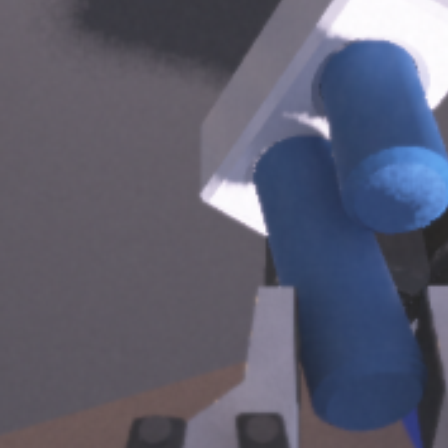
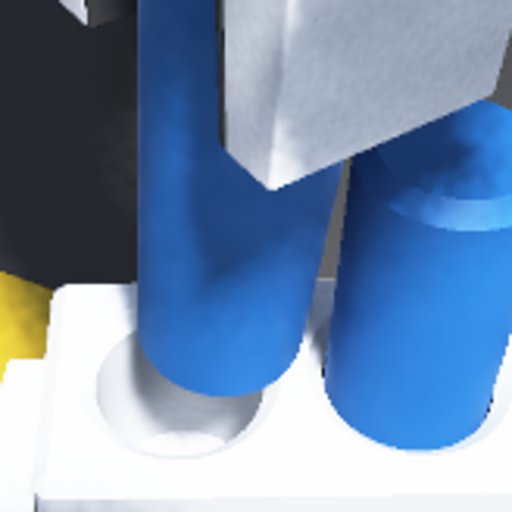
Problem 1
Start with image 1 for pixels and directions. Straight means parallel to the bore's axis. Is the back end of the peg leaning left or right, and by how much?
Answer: Right, 7°
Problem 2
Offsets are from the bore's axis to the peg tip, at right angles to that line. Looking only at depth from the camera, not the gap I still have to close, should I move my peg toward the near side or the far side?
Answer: Toward the far side.
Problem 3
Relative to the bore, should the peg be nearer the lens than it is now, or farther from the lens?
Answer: Farther
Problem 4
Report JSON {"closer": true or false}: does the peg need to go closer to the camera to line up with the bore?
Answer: {"closer": false}
